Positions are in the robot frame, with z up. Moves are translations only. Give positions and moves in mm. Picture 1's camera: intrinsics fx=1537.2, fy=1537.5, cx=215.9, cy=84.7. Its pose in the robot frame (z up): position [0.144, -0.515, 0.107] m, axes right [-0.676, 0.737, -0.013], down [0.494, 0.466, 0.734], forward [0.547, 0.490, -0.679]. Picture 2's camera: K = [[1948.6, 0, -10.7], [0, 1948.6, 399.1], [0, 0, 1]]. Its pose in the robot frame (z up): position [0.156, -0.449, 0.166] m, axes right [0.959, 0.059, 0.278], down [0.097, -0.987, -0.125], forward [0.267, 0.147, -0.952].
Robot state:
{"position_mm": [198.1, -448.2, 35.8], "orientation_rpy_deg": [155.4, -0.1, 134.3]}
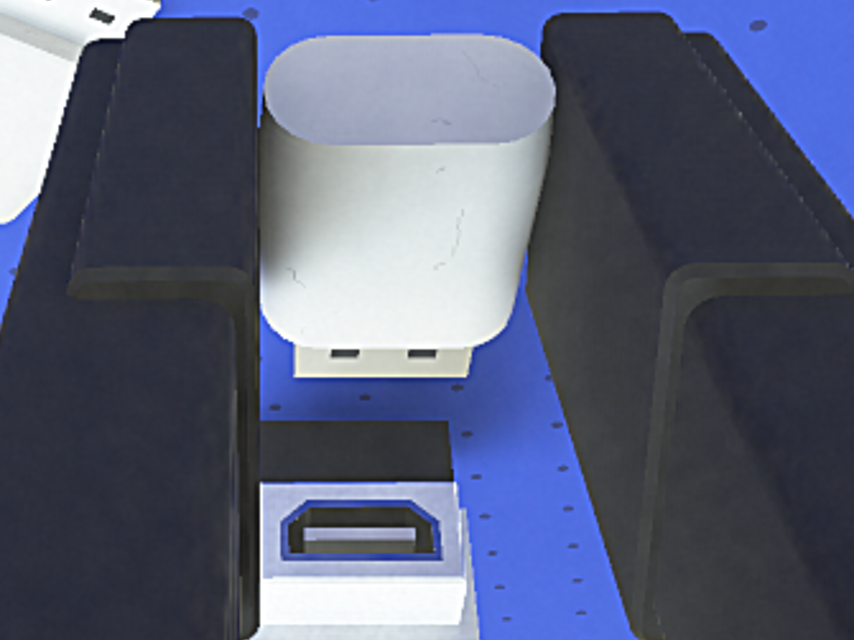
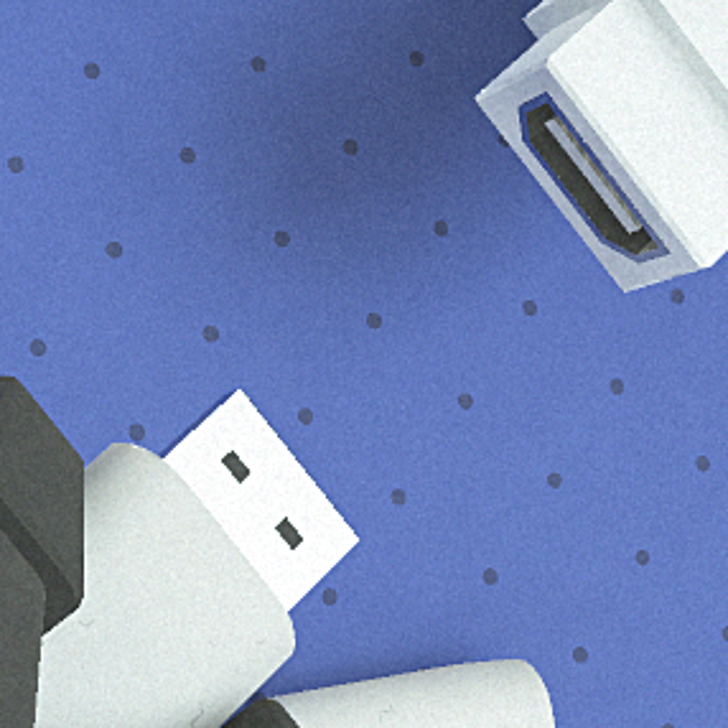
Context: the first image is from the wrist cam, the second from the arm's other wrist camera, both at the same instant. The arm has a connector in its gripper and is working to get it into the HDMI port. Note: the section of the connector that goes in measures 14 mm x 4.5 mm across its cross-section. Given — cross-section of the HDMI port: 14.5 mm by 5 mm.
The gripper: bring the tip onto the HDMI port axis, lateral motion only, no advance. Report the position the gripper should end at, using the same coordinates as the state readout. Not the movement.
[198.1, -448.2, 33.2]
